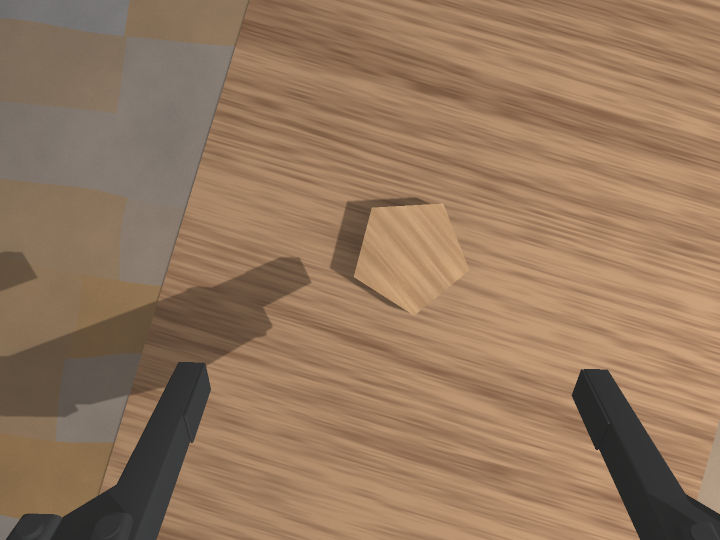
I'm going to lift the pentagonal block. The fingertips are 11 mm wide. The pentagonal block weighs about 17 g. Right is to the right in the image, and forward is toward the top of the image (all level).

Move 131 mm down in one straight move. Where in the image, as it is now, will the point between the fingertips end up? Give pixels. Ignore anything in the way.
(376, 330)

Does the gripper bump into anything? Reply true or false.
true

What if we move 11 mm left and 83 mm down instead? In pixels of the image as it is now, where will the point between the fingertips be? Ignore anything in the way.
(355, 341)

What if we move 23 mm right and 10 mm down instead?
(467, 372)
